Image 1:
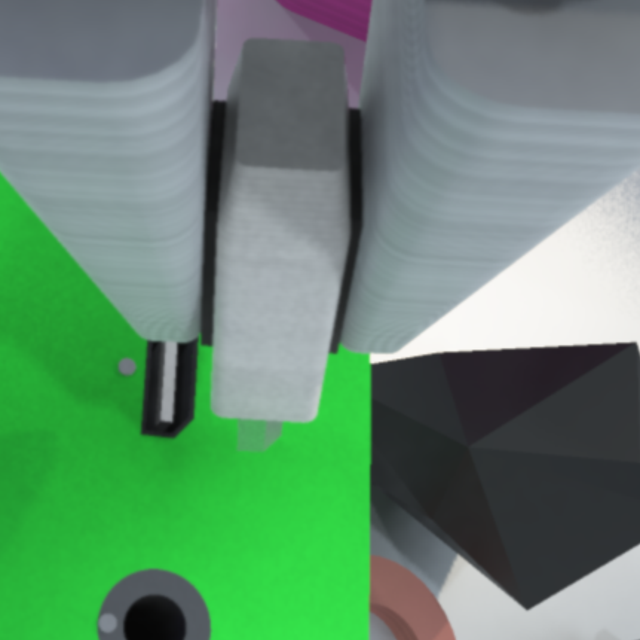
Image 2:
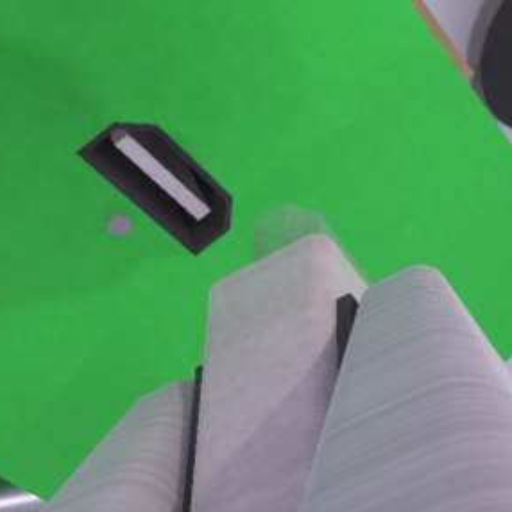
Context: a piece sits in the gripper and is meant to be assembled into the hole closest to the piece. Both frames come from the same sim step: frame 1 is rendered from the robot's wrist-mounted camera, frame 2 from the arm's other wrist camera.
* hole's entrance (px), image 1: (170, 373)
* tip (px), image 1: (260, 396)
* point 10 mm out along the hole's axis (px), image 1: (191, 345)
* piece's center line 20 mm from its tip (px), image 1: (273, 276)
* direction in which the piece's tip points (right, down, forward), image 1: [-0.03, 0.54, 0.84]
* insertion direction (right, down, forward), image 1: [-0.27, 0.29, 0.92]
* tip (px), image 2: (328, 266)
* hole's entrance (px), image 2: (167, 184)
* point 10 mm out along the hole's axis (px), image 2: (204, 258)
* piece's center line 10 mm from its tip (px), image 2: (329, 344)
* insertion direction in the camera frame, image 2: [-0.44, -0.69, 0.58]
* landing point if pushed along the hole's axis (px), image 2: (273, 172)
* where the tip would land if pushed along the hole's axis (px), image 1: (227, 428)

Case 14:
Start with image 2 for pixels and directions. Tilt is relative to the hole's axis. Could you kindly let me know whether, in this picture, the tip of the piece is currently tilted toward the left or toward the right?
The tip is tilted toward the right.

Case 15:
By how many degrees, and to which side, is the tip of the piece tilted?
17° to the right

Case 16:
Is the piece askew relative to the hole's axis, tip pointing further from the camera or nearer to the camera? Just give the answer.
further

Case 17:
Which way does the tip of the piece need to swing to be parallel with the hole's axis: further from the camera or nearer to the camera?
nearer

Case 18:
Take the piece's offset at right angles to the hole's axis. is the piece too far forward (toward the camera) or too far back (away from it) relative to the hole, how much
too far back, 4 mm

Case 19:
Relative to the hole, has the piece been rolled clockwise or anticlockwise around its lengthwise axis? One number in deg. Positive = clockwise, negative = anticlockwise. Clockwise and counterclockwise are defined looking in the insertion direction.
3

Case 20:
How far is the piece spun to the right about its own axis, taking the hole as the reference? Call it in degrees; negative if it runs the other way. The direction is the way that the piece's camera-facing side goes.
3

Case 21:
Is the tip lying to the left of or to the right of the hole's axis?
right

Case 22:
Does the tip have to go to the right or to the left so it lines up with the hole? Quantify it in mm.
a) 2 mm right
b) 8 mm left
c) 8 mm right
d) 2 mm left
b
